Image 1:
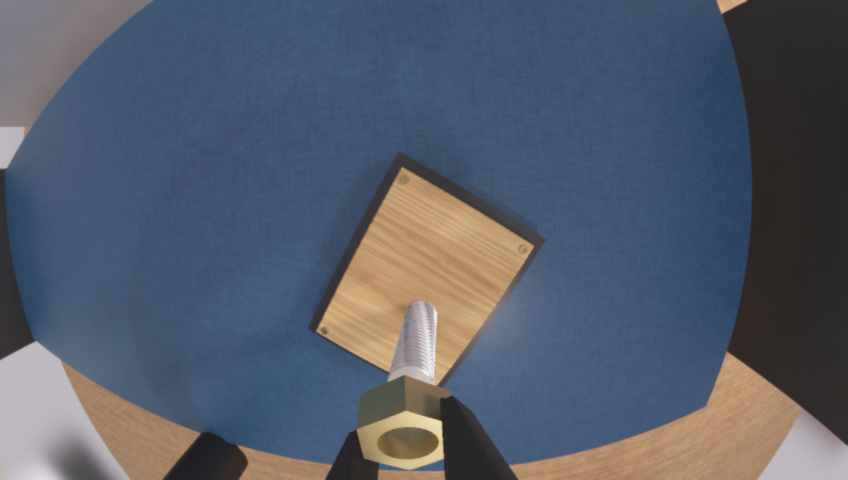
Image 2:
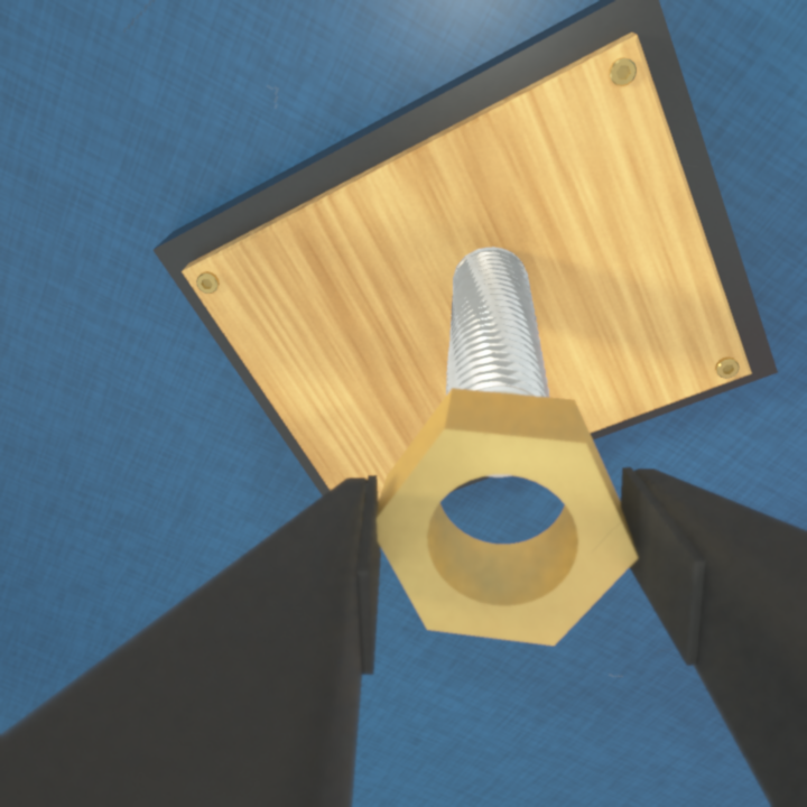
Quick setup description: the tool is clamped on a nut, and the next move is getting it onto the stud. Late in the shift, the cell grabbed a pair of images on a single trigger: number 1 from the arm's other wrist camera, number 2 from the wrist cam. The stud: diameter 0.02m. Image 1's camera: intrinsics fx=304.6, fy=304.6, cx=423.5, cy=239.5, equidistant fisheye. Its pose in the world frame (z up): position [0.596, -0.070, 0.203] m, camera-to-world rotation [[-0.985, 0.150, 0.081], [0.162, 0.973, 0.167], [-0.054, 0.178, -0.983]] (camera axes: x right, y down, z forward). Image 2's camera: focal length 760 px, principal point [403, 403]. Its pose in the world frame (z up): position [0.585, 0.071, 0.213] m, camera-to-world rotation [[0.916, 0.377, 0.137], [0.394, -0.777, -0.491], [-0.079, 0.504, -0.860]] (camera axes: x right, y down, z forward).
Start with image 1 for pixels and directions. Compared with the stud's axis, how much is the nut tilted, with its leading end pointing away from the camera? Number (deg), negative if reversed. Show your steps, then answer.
Leading end at [406, 408]
10 mm back along its center line: [407, 429]
If it were straight, that would be at [403, 426]
The difference has a component of 1.9 px away from the camera
At about 1.87 px/mm, that's 1.9 / 1.87 = 1.0 mm
Its back end leans asin(1.0 / 10) = 6° that way, so its leading end points towards the camera
=> -6

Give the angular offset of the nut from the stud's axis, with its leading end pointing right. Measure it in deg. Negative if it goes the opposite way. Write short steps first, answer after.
Leading end at [406, 408]
10 mm back along its center line: [407, 429]
If it were straight, that would be at [403, 426]
The difference has a component of 4.1 px right
At about 2.87 px/mm, that's 4.1 / 2.87 = 1.4 mm
Its back end leans asin(1.4 / 10) = 8° that way, so its leading end points left
=> -8
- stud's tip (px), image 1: [410, 384]
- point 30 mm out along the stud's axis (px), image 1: [401, 435]
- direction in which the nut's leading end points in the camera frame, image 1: [-0.08, -0.30, 0.95]
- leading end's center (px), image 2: [501, 487]
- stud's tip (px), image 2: [498, 435]
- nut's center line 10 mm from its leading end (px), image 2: [501, 517]
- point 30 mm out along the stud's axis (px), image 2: [505, 548]
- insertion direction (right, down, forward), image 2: [0.08, -0.50, 0.86]
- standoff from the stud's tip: 15.5 mm
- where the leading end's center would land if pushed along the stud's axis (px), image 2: [498, 434]
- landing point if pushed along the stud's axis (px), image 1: [410, 384]
